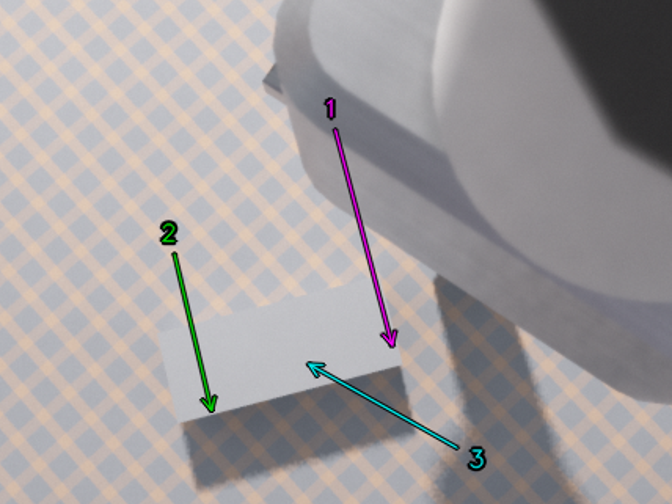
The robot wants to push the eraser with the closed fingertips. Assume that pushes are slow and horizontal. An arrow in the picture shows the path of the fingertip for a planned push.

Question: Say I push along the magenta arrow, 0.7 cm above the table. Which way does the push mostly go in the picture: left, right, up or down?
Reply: down

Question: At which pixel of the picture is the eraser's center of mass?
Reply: (282, 349)

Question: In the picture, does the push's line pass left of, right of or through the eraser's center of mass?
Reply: Right of it

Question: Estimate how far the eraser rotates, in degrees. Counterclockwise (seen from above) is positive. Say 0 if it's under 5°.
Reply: -31
